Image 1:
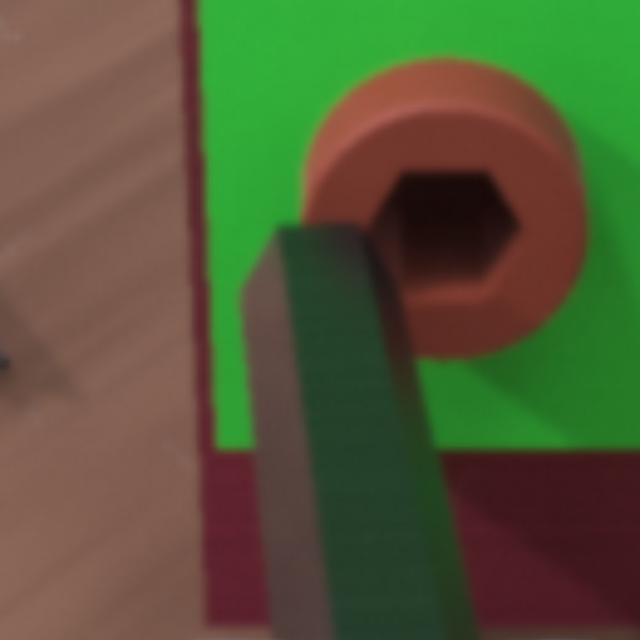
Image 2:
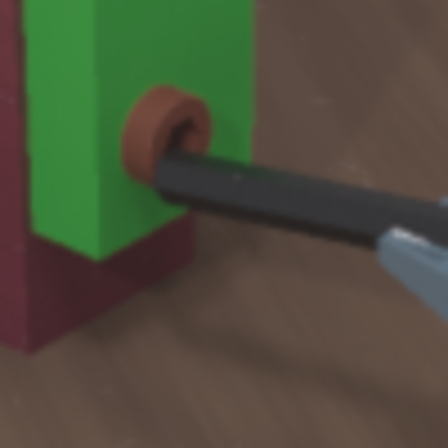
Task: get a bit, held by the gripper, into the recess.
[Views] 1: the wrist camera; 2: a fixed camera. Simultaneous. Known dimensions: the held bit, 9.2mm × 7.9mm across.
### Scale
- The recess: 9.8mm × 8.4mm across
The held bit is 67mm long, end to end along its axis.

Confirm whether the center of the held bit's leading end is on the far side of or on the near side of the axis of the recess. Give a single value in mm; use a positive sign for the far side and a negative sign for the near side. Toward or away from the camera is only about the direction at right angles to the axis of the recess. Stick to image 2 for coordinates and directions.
-5.0
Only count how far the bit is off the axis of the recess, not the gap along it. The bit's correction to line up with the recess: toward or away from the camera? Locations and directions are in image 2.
Away
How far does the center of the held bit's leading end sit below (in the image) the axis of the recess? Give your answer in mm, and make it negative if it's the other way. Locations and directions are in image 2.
5.4
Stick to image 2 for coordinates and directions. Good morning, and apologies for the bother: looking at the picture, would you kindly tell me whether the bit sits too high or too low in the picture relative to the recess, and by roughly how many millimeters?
Too low, by 5.4 mm
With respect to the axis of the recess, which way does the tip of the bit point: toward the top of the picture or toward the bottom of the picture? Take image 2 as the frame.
down
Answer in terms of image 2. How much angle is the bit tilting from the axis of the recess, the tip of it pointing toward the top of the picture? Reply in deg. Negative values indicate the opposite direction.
-9
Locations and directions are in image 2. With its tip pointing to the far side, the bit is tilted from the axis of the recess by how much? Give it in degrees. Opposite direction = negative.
0
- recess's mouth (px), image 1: (444,237)
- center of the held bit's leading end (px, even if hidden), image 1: (318,286)
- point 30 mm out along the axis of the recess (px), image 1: (452,514)
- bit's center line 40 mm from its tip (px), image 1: (368,594)
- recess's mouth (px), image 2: (181,145)
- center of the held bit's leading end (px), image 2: (166,175)
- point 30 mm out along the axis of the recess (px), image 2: (322,203)
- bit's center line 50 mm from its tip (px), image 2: (421,230)
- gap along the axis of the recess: 3.0 mm
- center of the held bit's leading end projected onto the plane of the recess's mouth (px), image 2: (152,169)
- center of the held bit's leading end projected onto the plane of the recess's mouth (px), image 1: (319,261)
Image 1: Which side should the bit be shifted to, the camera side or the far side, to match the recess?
The camera side, 1.6 mm.
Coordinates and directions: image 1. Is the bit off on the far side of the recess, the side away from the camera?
Yes
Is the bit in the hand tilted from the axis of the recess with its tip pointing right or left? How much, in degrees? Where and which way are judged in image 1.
left, 4°
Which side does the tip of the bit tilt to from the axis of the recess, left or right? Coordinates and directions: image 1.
left
